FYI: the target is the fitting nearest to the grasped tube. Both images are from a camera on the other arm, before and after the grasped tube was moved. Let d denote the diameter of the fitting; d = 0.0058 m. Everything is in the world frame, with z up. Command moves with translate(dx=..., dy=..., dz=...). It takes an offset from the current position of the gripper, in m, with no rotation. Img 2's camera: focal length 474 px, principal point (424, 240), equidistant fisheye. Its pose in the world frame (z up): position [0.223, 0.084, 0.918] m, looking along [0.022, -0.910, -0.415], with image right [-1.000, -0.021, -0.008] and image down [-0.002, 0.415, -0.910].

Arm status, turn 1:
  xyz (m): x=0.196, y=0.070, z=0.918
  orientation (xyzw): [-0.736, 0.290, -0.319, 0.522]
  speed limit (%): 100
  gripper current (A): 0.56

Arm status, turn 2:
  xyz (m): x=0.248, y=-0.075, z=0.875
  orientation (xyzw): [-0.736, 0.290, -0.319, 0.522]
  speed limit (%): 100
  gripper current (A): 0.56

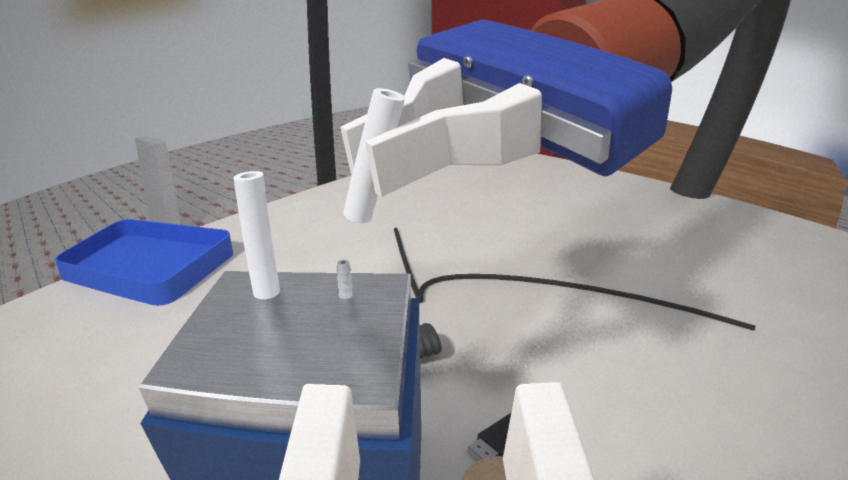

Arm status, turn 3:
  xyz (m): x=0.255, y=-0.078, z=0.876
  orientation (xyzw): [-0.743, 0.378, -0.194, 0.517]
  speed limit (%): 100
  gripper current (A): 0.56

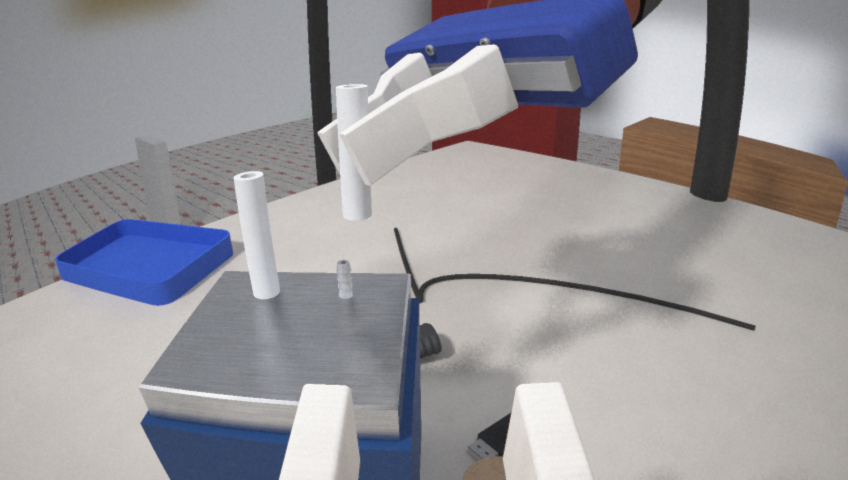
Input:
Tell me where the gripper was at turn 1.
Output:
x=0.196, y=0.070, z=0.918
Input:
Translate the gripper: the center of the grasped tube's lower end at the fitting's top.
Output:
translate(dx=0.005, dy=0.009, dz=-0.015)
